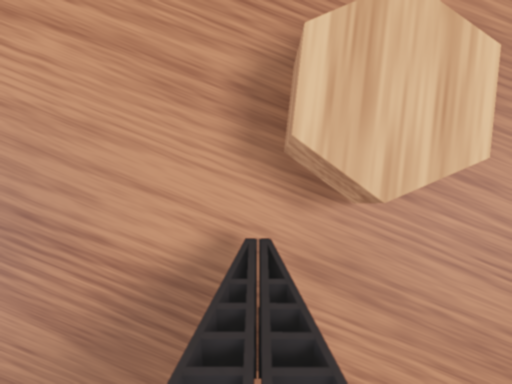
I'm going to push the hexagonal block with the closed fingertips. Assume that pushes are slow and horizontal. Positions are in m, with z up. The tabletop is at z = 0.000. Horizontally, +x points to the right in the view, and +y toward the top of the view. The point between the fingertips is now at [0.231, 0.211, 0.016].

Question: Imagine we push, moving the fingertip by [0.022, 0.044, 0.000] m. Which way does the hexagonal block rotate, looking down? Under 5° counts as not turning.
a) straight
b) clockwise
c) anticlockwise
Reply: b

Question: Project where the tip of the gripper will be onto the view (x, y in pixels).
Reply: [333, 107]

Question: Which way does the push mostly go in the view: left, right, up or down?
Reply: up

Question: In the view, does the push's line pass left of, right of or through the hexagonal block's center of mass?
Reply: Left of it
